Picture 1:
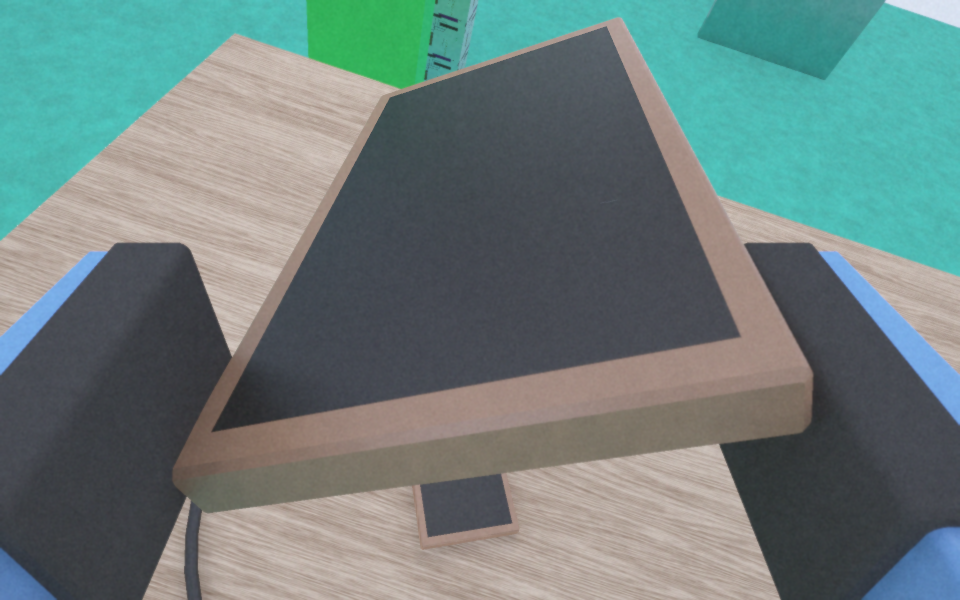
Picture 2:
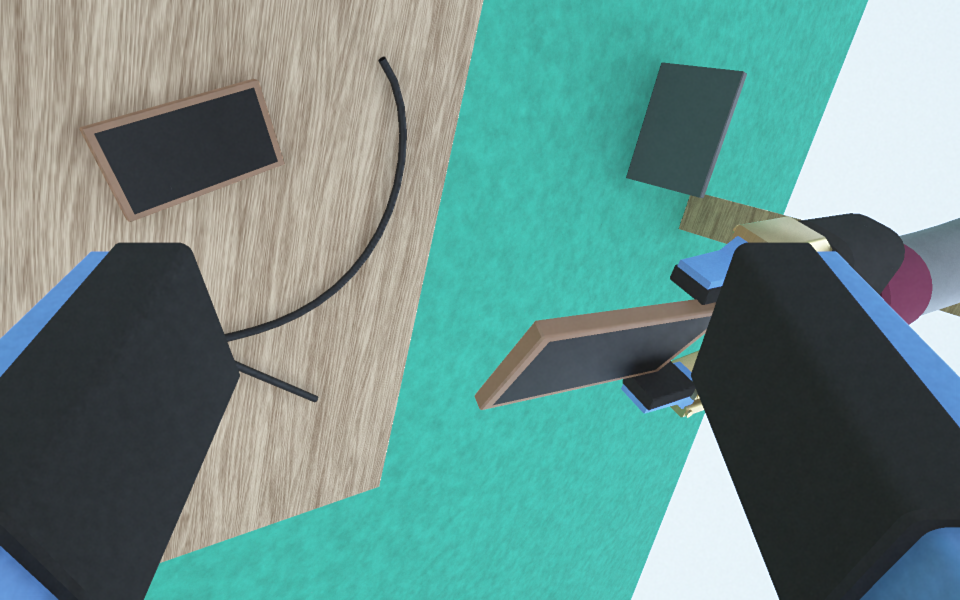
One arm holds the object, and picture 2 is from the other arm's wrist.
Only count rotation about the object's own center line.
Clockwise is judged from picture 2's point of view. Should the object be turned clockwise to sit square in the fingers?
no

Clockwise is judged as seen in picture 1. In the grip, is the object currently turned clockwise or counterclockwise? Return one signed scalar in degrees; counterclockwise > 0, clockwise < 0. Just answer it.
19

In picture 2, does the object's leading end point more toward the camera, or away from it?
toward

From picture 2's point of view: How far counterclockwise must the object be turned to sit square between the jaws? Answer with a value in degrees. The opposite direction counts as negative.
19
